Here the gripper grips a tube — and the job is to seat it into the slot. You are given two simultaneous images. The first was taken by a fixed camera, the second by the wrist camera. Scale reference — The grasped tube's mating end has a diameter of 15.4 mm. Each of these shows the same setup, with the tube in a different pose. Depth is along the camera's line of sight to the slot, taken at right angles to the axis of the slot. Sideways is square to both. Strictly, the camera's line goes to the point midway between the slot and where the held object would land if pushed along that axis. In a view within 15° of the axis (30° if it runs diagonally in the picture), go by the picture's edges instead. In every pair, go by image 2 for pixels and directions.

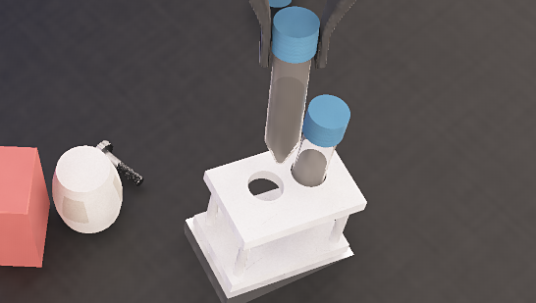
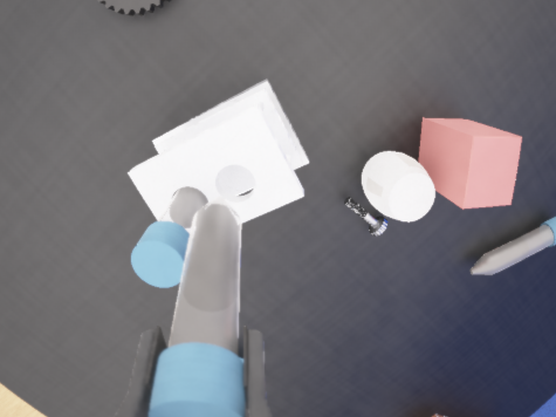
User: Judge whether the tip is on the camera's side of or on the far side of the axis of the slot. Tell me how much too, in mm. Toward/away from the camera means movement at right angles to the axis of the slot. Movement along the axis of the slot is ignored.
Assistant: 3.1 mm to the camera's side
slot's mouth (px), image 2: (235, 183)

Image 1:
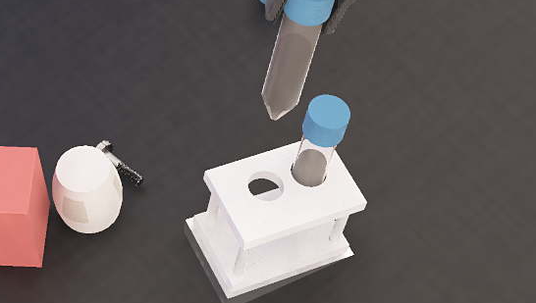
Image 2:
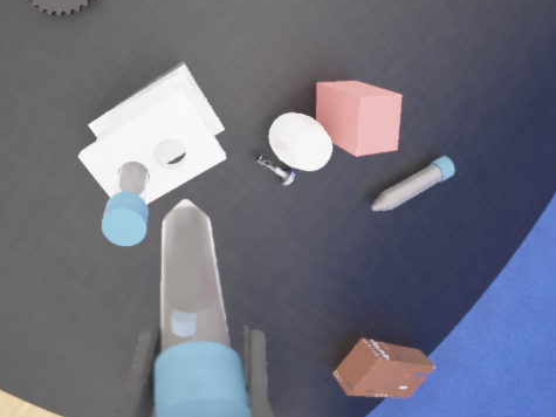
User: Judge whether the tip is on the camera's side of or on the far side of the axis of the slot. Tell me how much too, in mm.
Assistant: 8.8 mm to the camera's side
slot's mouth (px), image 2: (169, 154)

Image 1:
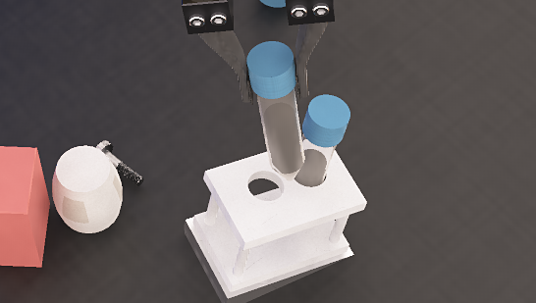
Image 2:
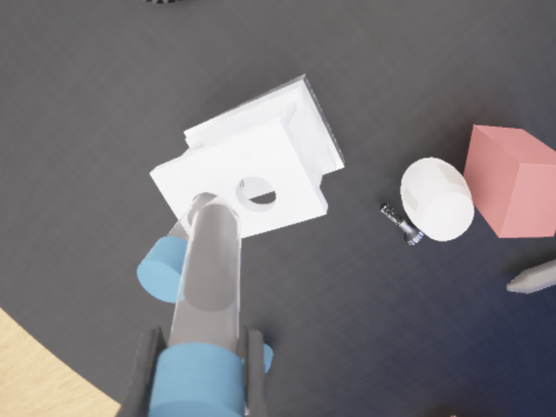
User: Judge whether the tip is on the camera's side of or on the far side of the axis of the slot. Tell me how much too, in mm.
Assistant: 3.3 mm to the camera's side
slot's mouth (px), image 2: (255, 194)

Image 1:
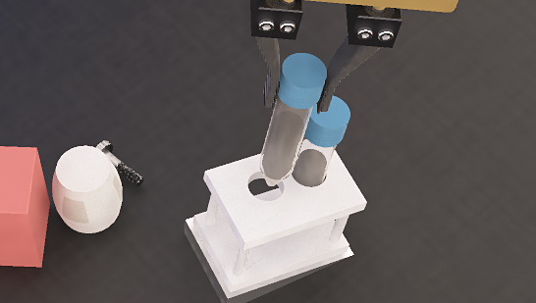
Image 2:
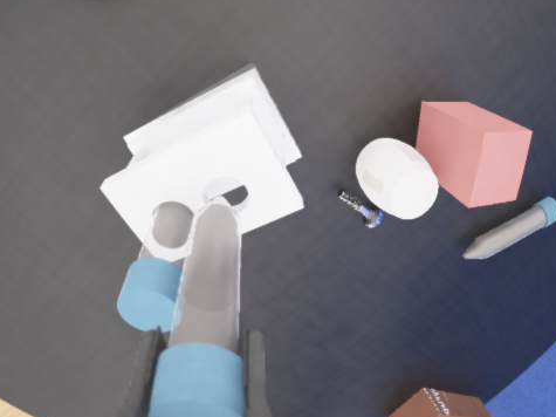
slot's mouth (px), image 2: (225, 196)
